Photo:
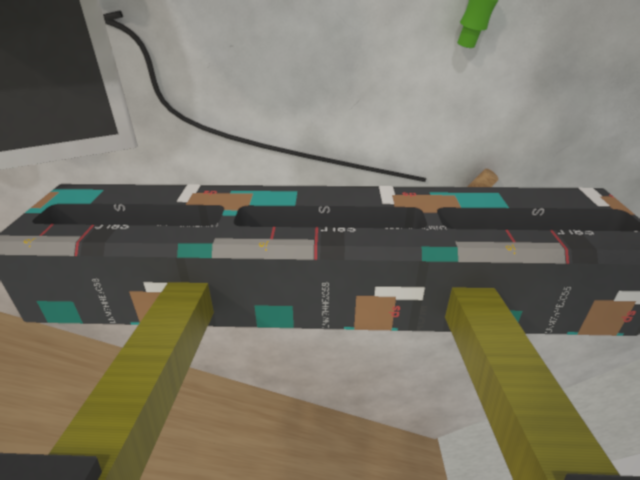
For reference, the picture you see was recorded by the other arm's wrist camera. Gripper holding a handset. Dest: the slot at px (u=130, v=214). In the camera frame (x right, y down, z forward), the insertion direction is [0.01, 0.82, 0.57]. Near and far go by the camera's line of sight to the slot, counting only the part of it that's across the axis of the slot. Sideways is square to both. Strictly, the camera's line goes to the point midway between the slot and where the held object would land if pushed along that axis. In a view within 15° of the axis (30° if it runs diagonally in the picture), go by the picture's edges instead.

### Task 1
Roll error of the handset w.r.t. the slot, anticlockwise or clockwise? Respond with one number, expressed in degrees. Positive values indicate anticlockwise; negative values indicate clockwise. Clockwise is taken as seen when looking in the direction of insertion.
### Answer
27
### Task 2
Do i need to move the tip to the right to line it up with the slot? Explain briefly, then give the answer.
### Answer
Tip at (49, 156), slot at (130, 214)
Gap along the axis ≈ 12.0 mm
Pushed straight in, it lands at (63, 192)
Its miss has a component of 56.1 px to the left
Scale that way ≈ 3.68 px/mm
Offset = 56.1 / 3.68 = 15.2 mm
Answer: Yes
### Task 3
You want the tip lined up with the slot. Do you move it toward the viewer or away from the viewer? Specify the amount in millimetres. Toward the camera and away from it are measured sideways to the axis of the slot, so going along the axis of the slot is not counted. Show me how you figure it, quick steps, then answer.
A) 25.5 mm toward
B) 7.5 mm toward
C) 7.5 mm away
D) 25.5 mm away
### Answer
Tip at (49, 156), slot at (130, 214)
Gap along the axis ≈ 12.0 mm
Pushed straight in, it lands at (63, 192)
Its miss has a component of 36.7 px away from the viewer
Scale that way ≈ 1.44 px/mm
Offset = 36.7 / 1.44 = 25.5 mm
Answer: A
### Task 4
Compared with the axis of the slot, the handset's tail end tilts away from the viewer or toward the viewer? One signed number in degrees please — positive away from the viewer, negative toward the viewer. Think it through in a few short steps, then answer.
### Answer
If it were straight, the handset would be seen about 72° from end-on
It's seen about 71° from end-on
Its tail end leans 72 - 71 = 1° toward the viewer, so its tip points away from the viewer
Answer: -1
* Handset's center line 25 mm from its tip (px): (12, 67)
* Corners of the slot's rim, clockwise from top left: (27, 224), (51, 203), (226, 204), (217, 226)
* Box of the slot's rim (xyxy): [27, 203, 226, 226]
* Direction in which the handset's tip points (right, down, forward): [0.01, 0.81, 0.58]
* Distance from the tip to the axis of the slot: 29.7 mm
